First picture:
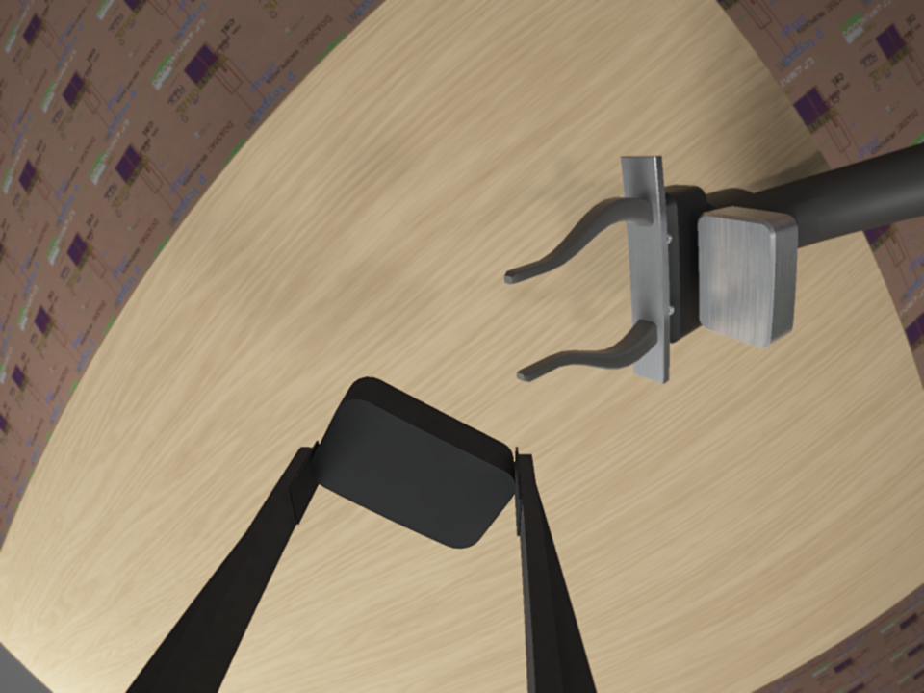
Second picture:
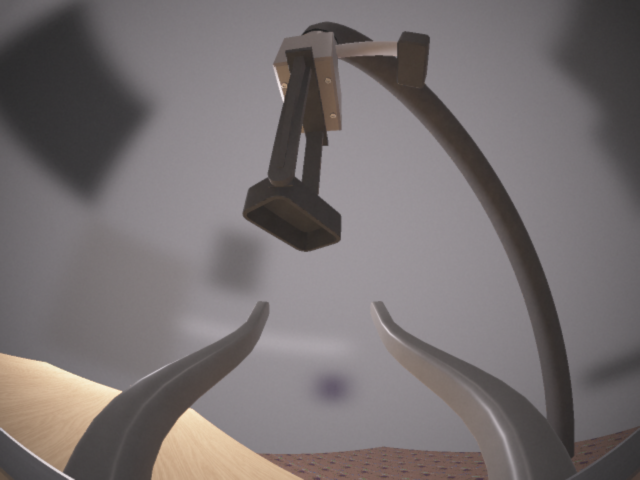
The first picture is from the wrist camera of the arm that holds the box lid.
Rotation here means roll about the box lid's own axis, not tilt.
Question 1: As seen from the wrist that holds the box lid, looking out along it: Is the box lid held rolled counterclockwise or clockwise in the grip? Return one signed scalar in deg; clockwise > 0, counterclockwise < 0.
29
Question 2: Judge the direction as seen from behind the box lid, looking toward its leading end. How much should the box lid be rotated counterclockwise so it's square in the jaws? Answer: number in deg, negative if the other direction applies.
29
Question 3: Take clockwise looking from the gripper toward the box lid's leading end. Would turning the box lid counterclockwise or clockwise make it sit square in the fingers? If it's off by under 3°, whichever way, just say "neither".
counterclockwise
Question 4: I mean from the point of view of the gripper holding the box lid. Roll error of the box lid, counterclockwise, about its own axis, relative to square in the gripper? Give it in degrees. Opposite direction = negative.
-29
